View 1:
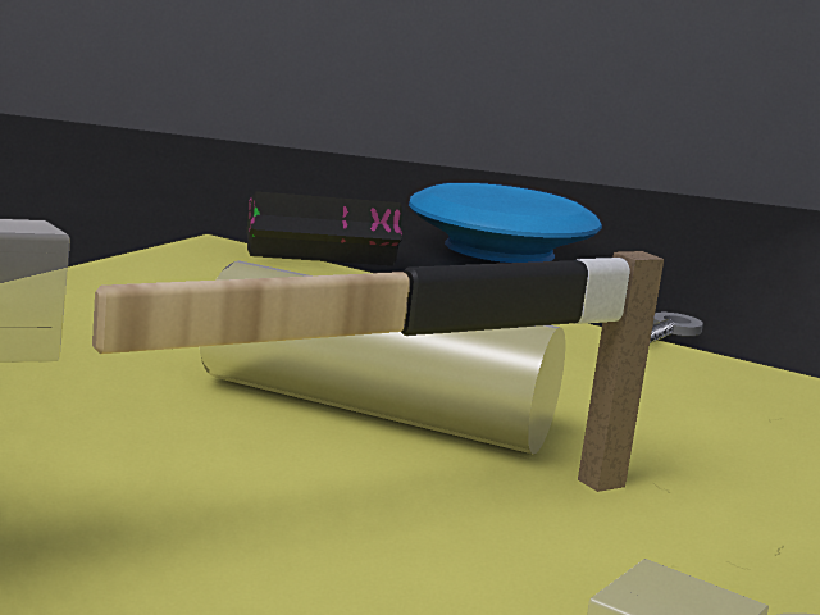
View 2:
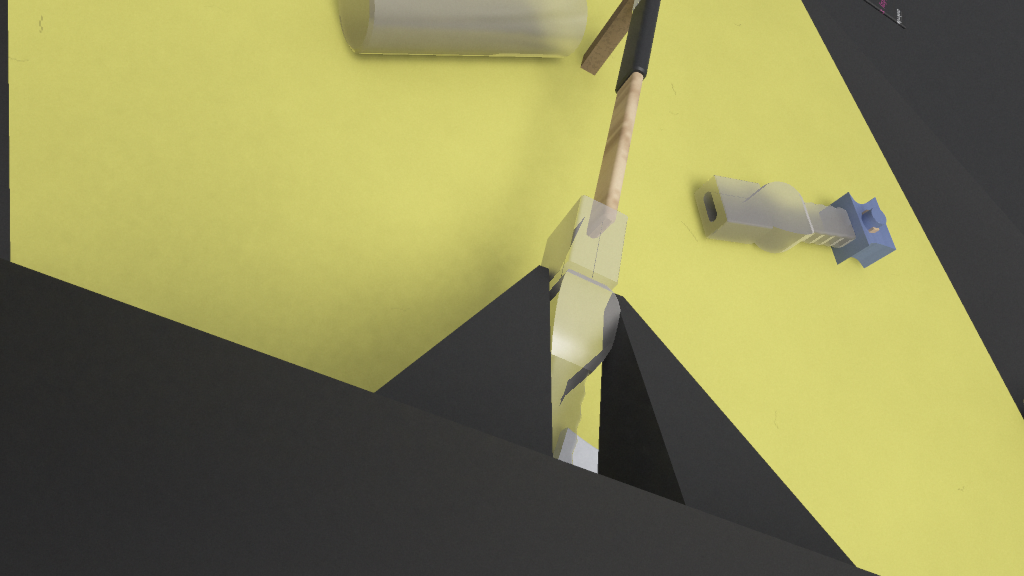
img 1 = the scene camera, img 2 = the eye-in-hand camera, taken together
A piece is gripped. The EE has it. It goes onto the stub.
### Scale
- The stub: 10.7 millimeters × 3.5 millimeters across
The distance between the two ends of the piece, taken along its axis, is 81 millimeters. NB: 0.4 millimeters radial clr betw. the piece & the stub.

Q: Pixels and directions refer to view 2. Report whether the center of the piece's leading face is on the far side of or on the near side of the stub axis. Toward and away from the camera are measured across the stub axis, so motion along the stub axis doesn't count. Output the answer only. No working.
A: near side

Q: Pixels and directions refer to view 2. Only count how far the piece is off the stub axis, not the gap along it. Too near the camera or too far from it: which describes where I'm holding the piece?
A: Too near the camera.

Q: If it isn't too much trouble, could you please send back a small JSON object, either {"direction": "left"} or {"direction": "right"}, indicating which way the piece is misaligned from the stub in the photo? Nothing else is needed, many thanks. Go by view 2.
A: {"direction": "left"}

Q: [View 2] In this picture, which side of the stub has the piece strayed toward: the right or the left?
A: It has strayed toward the left.

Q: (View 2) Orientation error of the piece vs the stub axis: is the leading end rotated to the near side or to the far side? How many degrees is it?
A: far side, 3°

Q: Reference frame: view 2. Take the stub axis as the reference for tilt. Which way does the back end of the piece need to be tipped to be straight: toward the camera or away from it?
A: The back end needs to be tipped away from the camera.

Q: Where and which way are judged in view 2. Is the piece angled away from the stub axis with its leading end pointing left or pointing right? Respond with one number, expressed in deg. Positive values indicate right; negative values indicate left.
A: -1

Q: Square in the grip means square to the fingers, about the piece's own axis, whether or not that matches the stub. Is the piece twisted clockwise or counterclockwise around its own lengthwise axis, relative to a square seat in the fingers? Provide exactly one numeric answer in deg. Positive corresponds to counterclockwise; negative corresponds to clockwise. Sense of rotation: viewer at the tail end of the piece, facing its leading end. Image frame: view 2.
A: -9

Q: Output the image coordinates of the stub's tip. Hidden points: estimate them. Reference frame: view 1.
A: (95, 320)

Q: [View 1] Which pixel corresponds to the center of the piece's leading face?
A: (52, 290)

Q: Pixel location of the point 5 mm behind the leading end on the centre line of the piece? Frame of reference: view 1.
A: (20, 289)

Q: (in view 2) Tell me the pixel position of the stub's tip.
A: (600, 228)

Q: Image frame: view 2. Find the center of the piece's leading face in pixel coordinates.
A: (586, 228)

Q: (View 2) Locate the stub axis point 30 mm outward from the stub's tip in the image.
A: (579, 328)

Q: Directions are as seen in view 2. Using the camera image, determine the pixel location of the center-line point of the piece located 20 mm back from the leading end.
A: (573, 292)

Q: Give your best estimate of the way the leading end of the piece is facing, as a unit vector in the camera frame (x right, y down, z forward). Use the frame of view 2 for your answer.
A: [0.21, -0.77, 0.60]

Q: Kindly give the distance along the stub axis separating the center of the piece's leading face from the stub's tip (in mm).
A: 5.1 mm

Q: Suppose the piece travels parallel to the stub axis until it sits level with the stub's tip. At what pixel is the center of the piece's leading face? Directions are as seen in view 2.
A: (589, 212)

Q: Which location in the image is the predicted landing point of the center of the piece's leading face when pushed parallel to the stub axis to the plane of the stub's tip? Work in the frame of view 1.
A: (85, 288)
